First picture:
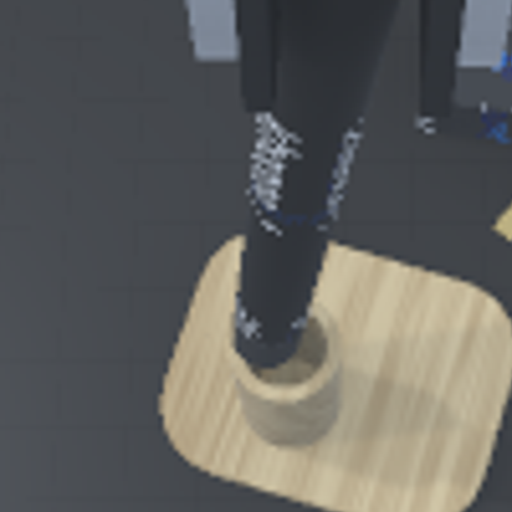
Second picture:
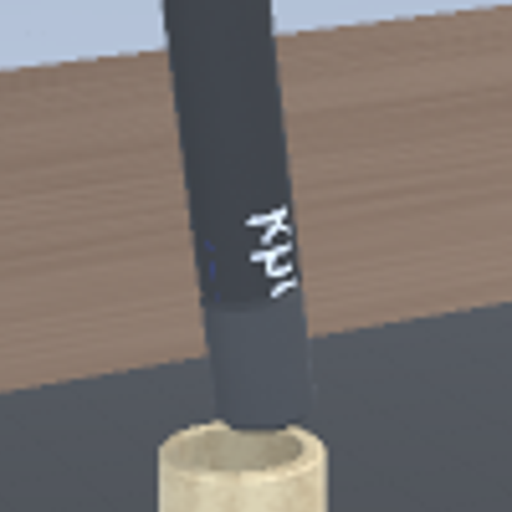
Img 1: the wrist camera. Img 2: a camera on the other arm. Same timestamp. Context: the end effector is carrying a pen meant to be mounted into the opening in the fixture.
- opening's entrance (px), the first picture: (284, 346)
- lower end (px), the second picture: (266, 417)
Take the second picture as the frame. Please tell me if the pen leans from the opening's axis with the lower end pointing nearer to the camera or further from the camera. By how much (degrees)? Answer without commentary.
2.0° further
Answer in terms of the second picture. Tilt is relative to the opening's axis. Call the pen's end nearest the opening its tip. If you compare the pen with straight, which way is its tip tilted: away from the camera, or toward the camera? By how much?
Away from the camera, 2.0 degrees
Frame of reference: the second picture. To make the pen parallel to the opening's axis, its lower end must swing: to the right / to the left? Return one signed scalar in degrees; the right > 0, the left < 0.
-5.3
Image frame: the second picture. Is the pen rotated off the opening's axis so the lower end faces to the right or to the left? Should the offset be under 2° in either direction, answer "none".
right
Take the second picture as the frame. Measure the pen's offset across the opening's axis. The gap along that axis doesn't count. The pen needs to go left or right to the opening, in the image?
Left
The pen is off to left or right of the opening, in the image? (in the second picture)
Right
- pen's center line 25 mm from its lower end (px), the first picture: (276, 284)
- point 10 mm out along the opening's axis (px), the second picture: (238, 352)
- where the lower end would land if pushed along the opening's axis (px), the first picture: (266, 342)
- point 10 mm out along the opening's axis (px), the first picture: (282, 326)
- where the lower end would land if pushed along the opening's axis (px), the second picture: (266, 445)
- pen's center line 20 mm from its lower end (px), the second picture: (242, 222)
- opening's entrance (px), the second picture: (240, 448)
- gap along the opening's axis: 3.0 mm
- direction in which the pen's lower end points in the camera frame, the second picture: [0.14, 0.90, 0.41]
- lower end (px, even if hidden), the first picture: (265, 336)
